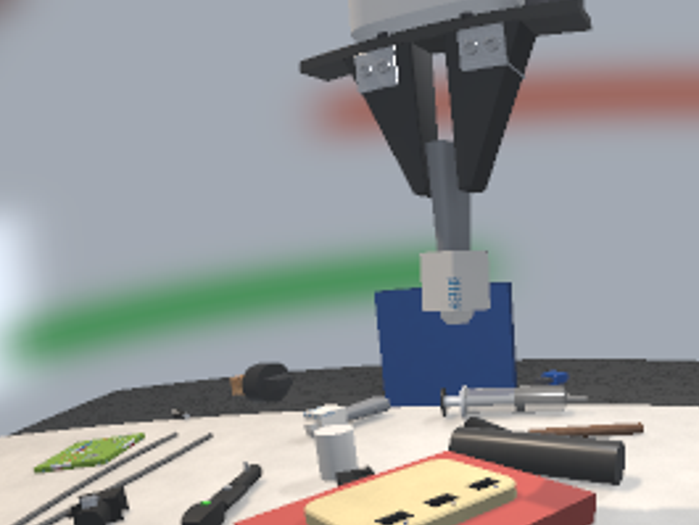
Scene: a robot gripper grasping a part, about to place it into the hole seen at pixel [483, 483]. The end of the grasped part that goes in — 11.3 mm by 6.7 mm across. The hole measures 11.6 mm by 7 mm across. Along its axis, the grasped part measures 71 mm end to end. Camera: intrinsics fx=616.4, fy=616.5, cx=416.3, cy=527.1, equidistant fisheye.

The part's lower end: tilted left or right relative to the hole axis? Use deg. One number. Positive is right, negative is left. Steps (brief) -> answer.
Lower end at (457, 323)
50 mm back along its center line: (451, 196)
If it were straight, that would be at (446, 196)
The difference has a component of 5.4 px right
At about 2.66 px/mm, that's 5.4 / 2.66 = 2.0 mm
Its back end leans asin(2.0 / 50) = 2° that way, so its lower end points left
Final answer: -2
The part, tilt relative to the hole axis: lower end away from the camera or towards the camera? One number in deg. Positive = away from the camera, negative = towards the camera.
-1
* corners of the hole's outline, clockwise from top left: (467, 485), (487, 478), (499, 481), (479, 489)
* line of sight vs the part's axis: 86°
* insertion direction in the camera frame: [0.09, 0.91, 0.41]
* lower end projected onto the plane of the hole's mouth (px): (468, 480)
